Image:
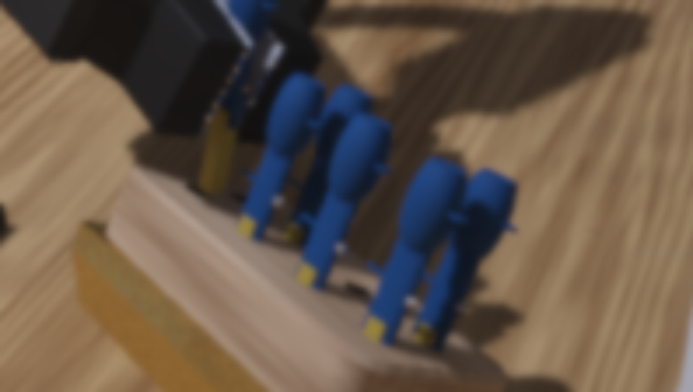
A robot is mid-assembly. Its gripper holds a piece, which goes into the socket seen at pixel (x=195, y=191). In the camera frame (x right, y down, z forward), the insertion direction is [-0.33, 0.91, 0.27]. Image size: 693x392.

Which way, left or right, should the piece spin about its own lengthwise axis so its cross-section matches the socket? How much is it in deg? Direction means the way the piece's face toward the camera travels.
Unclear from this view: probably between 50° left and 12° right. I'd look again from closer, or from another side.
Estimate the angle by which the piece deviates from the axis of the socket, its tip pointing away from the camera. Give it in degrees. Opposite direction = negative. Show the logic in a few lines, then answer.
If it were straight, the piece would be seen about 75° from end-on
It's seen about 76° from end-on
Its back end leans 76 - 75 = 1° away from the camera, so its tip points towards the camera
So: -1
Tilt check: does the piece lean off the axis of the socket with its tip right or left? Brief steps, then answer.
Tip at (210, 191)
30 mm back along its center line: (243, 38)
If it were straight, that would be at (266, 45)
The difference has a component of 24.2 px left
At about 5.38 px/mm, that's 24.2 / 5.38 = 4.5 mm
Its back end leans asin(4.5 / 30) = 9° that way, so its tip points right
So: right
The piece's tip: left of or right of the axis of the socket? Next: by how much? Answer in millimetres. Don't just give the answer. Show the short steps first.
Tip at (210, 191), socket at (195, 191)
Gap along the axis ≈ 2.0 mm
Pushed straight in, it lands at (207, 200)
Its miss has a component of 13.8 px right
Scale that way ≈ 5.19 px/mm
Offset = 13.8 / 5.19 = 2.7 mm
So: 2.7 mm right
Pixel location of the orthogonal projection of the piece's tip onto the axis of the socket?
(199, 182)
